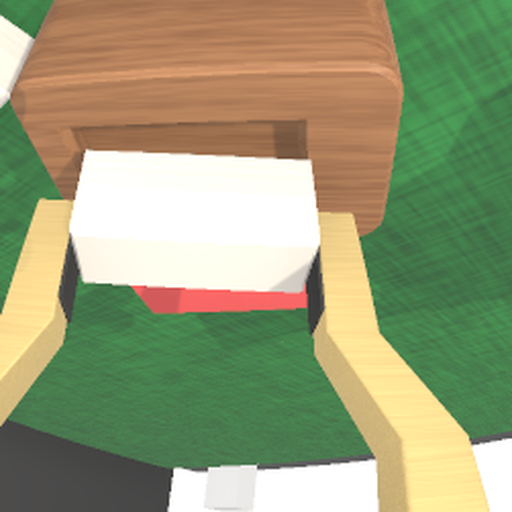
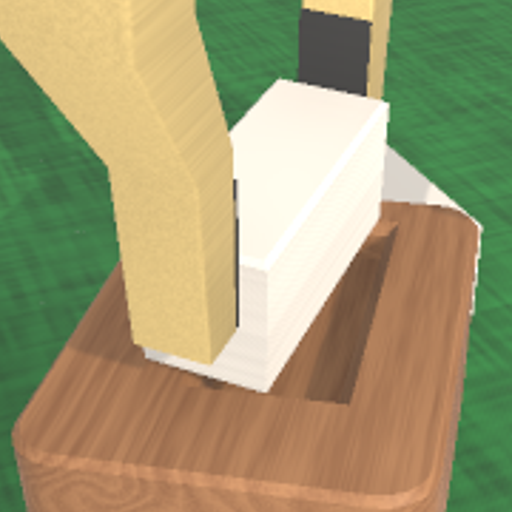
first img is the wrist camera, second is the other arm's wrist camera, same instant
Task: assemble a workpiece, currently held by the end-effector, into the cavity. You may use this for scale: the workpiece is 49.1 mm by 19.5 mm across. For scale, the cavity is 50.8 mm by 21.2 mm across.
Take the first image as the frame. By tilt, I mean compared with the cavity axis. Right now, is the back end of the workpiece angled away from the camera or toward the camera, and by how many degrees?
Toward the camera, 4 degrees
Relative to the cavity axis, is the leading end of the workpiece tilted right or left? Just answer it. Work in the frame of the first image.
Left
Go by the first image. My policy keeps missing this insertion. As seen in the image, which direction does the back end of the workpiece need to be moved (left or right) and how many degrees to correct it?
Left, 4 degrees
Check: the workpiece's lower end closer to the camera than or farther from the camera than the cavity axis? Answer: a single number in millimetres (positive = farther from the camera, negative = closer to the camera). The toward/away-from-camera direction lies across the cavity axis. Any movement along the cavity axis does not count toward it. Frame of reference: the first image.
3.7
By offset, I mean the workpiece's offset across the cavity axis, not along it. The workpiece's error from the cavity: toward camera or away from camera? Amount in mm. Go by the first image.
Away from camera, 3.7 mm.
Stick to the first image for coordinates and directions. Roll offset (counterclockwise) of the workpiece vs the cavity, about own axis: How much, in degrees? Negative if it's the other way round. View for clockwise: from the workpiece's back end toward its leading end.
-11
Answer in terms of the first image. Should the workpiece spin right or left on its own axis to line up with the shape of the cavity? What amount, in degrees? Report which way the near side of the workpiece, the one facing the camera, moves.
Left, 11 degrees
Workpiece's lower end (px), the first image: [197, 181]
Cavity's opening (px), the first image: [185, 160]
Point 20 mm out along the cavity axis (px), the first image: [174, 235]
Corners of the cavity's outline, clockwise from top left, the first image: [67, 133], [297, 126], [299, 188], [94, 189]
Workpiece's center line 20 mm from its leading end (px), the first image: [193, 254]
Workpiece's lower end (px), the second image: [270, 286]
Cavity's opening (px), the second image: [300, 295]
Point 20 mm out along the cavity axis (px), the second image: [300, 182]
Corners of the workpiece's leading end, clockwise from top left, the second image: [277, 200], [372, 223], [263, 392], [153, 360]
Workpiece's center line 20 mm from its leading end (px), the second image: [272, 177]
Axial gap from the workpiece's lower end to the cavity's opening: 2.4 mm
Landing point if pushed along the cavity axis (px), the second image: [271, 299]
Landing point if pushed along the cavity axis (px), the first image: [198, 172]
